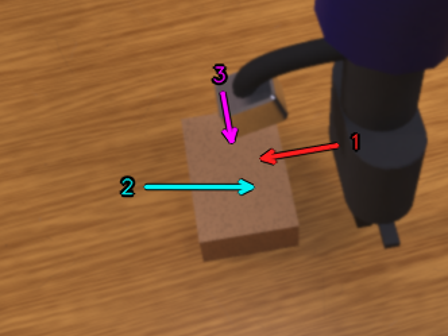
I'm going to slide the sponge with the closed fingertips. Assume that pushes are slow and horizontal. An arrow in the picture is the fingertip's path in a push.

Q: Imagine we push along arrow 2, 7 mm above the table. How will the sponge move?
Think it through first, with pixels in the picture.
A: The push goes from (146, 186) to (251, 187).
In the picture, it goes mostly right.
The center of mass is at (239, 181). Projected to the push's height, it's at (239, 187).
The push's line passes through the center of mass.
Pushing right, through the center of mass, slides it with almost no turn.
Answer: It slides along with almost no turn.
